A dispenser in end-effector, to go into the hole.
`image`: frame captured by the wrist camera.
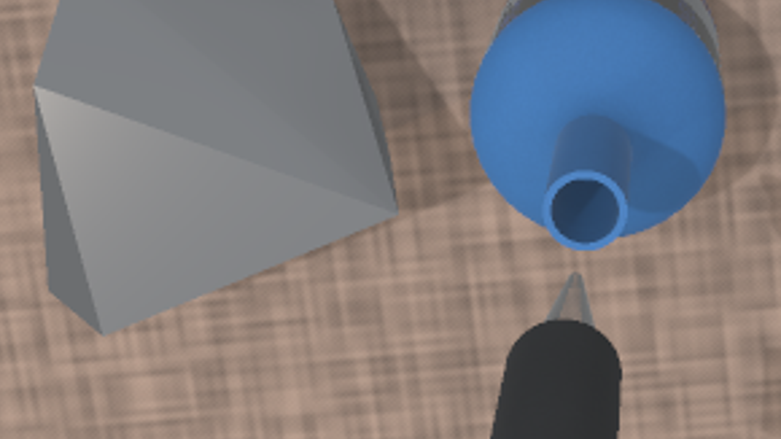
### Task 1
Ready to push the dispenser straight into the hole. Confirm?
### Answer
Yes. It's lined up and straight, so push it straight in.

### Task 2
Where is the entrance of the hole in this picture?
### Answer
(584, 211)

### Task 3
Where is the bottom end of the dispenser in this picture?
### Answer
(575, 279)

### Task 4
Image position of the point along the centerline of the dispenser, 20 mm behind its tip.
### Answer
(567, 339)

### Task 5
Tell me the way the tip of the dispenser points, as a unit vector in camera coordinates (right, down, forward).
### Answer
[0.00, -0.21, 0.98]

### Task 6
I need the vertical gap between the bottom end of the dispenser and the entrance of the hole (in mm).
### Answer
27.6

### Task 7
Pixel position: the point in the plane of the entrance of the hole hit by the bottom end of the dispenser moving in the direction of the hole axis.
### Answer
(584, 211)

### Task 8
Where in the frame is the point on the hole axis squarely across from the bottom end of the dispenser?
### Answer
(575, 279)

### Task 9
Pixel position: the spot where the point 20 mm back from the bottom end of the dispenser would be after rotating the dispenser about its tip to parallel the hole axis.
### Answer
(567, 339)
